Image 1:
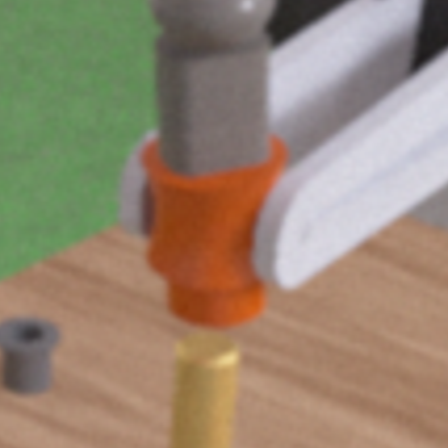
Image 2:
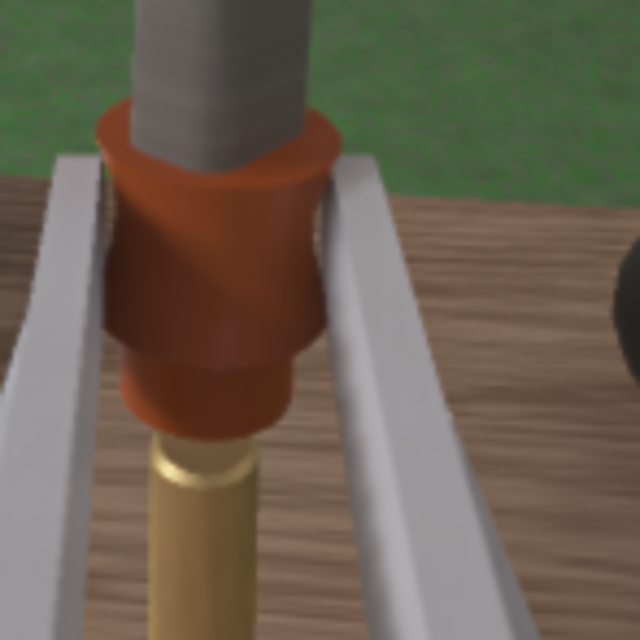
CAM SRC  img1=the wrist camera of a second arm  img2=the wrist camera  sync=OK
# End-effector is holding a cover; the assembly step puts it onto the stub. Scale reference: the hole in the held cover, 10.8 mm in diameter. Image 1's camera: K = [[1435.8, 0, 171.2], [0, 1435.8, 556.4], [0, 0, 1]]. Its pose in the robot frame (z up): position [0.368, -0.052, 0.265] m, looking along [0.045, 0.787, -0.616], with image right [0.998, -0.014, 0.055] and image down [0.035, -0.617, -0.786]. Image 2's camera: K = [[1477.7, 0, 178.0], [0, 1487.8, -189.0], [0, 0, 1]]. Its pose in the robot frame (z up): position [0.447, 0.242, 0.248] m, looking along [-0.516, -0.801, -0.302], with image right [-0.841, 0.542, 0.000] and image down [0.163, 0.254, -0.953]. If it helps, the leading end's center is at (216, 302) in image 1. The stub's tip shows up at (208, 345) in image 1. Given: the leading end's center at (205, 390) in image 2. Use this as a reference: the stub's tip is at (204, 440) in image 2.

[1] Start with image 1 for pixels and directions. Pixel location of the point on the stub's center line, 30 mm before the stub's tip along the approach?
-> (222, 165)

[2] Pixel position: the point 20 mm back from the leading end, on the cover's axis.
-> (214, 185)

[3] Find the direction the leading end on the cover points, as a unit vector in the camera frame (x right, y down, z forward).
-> [0.04, 0.75, 0.66]

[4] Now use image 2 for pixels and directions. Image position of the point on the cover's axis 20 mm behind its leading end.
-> (216, 184)

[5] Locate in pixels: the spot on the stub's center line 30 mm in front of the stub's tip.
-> (206, 153)

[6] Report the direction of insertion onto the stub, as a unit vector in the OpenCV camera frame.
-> [0.00, 0.95, 0.30]

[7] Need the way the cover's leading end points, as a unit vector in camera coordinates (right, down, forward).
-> [-0.04, 0.98, 0.20]

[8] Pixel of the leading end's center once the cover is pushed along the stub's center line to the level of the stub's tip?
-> (205, 453)

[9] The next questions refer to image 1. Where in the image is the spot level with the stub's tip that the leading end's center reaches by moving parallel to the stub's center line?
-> (213, 341)

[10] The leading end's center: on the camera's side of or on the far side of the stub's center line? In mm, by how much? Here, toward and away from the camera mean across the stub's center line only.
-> 1.4 mm to the far side

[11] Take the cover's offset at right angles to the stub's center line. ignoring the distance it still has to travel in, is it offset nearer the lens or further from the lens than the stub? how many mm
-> further from the lens, 1.4 mm

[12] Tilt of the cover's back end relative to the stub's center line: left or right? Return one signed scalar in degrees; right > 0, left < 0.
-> -5

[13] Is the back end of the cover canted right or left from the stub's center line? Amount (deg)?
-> 5° left

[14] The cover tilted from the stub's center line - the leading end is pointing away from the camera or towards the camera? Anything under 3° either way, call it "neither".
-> away

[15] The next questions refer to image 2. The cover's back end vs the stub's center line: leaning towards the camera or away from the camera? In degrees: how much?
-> 6° away

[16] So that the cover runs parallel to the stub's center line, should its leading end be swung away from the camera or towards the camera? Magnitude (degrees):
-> 6° away
